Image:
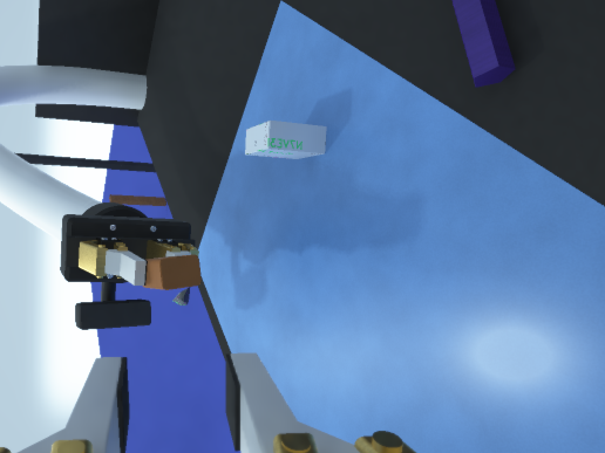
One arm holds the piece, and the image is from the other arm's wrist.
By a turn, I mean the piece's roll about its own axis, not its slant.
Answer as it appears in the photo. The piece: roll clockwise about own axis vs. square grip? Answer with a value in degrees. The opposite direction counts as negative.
-7
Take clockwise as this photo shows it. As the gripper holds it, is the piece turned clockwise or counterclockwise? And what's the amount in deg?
7° counterclockwise
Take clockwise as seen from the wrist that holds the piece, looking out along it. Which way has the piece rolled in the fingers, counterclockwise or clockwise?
Clockwise
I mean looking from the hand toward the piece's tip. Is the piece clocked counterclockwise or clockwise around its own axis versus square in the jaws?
Clockwise
